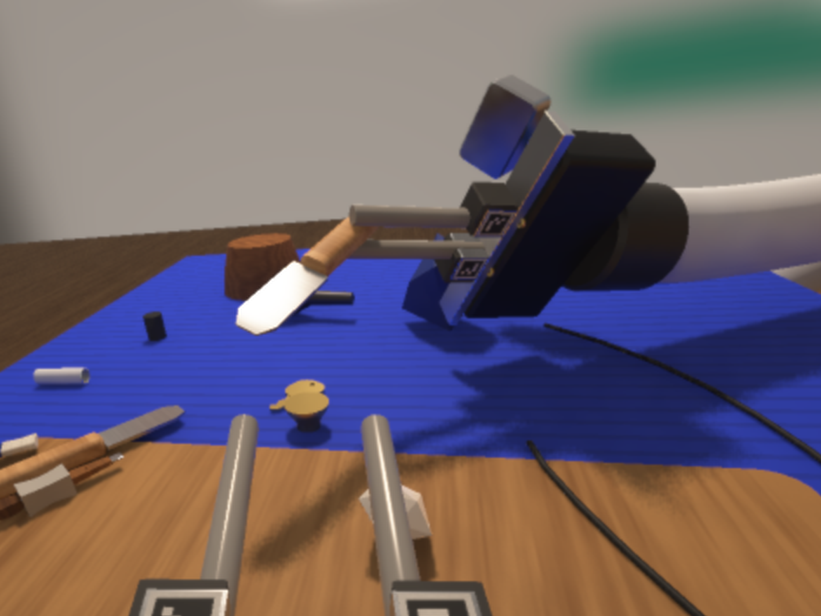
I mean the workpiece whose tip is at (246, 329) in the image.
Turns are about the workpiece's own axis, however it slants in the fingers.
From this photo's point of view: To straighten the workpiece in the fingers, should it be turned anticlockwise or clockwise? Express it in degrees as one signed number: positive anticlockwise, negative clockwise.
-8

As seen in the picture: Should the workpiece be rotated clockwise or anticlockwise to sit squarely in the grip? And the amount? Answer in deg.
Clockwise, 8 deg
